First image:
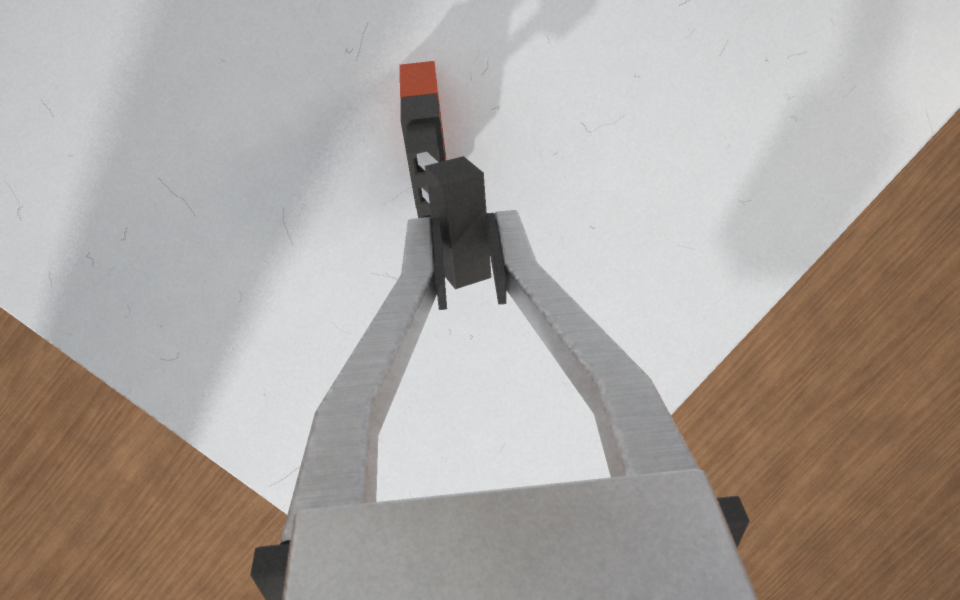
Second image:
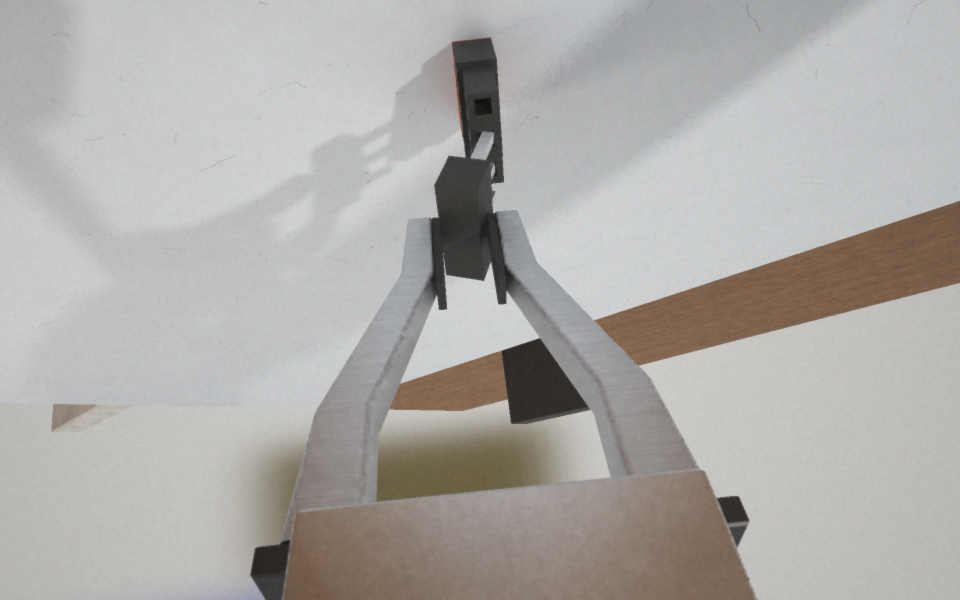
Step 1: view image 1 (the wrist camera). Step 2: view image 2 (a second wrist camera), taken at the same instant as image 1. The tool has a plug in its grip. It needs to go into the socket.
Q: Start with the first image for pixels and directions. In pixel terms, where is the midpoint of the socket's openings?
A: [428, 195]
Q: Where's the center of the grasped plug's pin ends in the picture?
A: [426, 190]
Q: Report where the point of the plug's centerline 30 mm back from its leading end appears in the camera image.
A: [461, 225]
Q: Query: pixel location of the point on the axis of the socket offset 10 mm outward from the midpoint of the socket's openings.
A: [429, 210]
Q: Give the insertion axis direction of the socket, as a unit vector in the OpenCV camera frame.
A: [-0.09, -0.66, 0.74]
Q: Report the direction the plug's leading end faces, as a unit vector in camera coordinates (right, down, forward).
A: [-0.43, -0.50, 0.75]
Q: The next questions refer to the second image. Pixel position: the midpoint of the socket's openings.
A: [486, 140]
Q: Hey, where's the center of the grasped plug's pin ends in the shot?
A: [489, 166]
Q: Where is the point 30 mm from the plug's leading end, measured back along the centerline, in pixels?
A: [465, 223]
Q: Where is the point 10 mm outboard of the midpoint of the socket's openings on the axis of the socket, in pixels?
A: [489, 154]
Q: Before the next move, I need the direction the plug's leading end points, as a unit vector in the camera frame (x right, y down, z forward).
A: [0.25, -0.73, 0.63]
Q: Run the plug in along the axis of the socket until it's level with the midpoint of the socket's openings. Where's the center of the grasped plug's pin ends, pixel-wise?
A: [487, 156]
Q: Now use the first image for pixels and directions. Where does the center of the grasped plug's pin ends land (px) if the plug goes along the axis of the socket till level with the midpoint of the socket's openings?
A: [426, 180]
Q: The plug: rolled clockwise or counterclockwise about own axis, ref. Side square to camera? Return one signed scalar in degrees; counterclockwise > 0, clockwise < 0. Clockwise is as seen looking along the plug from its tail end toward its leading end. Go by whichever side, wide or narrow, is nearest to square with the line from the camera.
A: -33
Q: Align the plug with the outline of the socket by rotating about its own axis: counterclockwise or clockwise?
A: Counterclockwise
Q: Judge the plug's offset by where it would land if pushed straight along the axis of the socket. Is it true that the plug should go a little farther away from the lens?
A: Yes
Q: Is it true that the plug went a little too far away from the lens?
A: No
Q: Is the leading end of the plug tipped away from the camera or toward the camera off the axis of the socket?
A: Away
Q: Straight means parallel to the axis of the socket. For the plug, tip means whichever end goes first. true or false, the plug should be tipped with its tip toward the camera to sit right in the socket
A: true
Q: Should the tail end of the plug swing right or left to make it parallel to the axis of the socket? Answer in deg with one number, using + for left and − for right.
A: 20
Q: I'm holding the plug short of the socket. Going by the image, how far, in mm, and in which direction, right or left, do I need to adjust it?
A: 0.6 mm, right
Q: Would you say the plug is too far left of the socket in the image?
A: Yes
